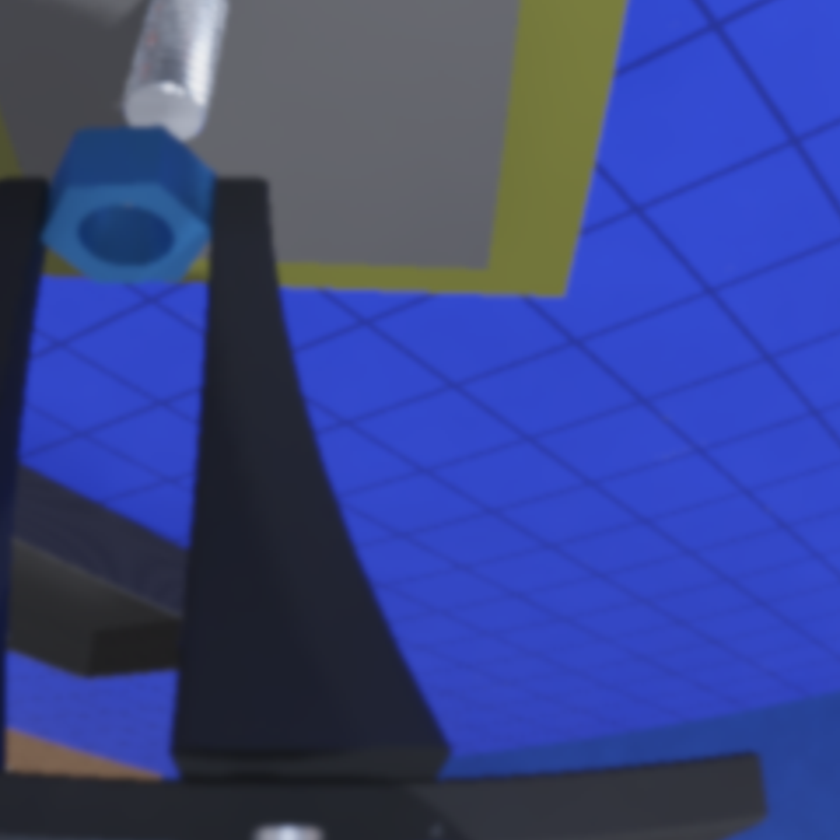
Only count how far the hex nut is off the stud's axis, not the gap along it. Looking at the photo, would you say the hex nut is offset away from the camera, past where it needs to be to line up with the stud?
No
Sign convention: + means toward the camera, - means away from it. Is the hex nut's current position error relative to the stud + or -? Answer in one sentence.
The error is +.
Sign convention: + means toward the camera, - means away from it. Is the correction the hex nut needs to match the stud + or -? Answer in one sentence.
The correction is -.
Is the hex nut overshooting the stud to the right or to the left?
left
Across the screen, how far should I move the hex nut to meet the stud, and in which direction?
1.8 mm to the right
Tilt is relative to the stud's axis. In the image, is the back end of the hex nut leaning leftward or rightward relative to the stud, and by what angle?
Rightward, 4.6°
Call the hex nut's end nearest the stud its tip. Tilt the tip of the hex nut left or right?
Right
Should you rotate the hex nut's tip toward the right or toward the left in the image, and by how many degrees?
Toward the right, 4.6°
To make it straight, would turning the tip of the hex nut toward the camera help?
Yes
